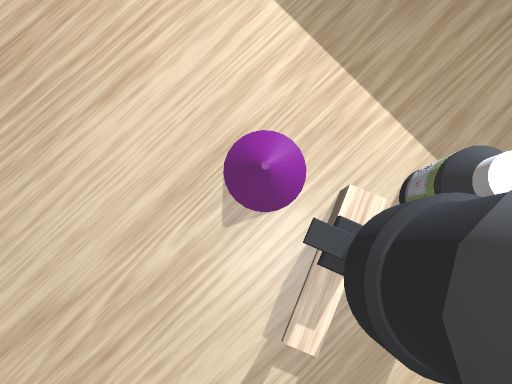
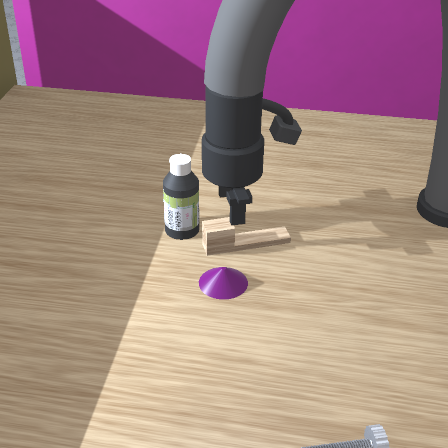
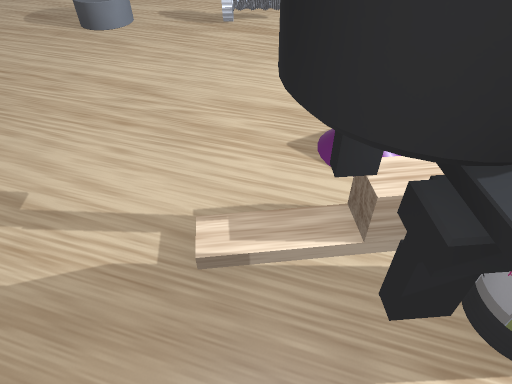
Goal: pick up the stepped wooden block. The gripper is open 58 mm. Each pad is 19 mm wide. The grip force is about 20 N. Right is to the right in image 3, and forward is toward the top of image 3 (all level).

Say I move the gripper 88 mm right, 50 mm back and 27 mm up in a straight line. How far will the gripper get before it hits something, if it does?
About 16 mm
